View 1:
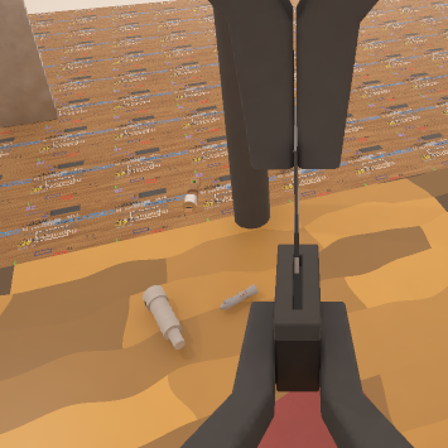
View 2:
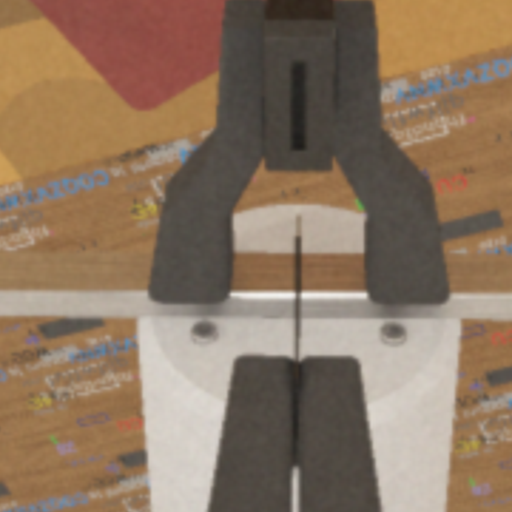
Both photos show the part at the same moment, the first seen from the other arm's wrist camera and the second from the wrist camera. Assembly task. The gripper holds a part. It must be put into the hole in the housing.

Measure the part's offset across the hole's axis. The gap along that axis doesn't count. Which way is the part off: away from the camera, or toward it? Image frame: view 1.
toward
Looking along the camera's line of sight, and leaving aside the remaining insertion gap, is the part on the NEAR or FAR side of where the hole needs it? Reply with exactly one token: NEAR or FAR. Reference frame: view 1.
NEAR
